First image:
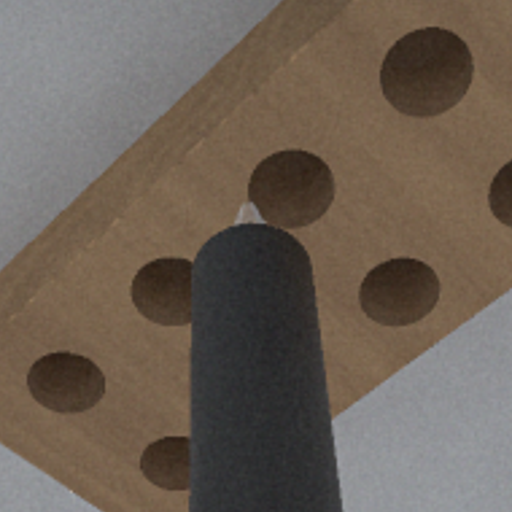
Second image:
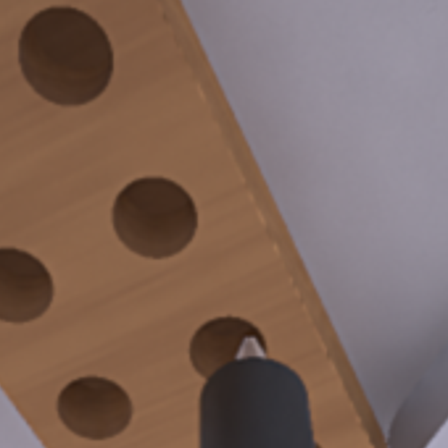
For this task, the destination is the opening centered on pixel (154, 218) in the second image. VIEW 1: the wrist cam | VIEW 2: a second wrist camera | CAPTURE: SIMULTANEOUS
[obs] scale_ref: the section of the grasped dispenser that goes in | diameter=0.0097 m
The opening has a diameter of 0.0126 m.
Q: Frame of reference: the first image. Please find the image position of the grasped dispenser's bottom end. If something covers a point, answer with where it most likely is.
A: (248, 208)

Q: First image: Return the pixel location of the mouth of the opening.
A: (172, 292)

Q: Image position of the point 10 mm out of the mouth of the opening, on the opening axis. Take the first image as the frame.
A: (171, 330)

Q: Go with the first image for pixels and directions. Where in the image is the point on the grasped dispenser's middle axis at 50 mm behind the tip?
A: (261, 444)

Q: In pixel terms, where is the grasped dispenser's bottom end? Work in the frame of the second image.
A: (250, 343)

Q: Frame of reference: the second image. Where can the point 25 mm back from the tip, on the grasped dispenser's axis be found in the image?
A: (255, 436)

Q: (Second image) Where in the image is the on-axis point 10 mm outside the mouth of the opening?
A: (152, 248)

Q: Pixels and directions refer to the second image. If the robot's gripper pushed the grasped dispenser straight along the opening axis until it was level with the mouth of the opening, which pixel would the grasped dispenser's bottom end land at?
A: (248, 319)

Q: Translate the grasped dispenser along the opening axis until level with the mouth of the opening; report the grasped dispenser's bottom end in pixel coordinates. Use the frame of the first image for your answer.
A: (246, 182)

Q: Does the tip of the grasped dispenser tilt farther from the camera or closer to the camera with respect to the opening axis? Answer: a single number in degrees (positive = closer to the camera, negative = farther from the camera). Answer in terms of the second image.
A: 0

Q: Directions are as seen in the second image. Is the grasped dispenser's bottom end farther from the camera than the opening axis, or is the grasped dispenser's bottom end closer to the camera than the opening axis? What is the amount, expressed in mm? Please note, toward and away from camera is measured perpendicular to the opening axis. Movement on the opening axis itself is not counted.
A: Farther, 16.3 mm
